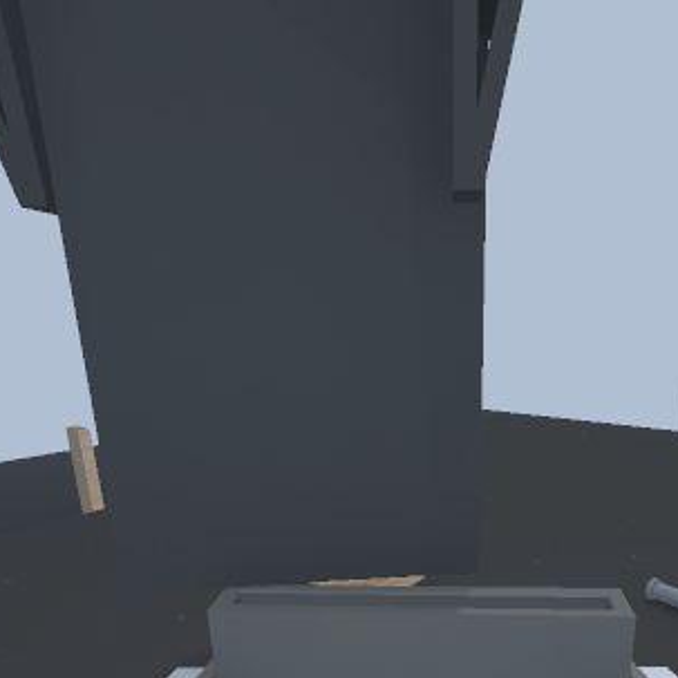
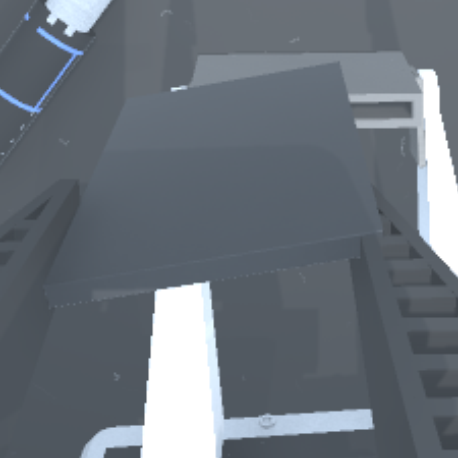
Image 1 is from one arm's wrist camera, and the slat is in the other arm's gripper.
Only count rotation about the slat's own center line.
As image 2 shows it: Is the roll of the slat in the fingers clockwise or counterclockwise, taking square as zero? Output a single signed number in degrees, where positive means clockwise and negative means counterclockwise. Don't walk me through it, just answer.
-9.7
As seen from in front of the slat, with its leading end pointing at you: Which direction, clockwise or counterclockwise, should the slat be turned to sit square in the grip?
Counterclockwise
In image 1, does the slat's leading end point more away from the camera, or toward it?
Away
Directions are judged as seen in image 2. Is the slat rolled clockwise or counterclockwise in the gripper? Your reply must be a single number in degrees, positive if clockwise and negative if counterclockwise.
-9.7
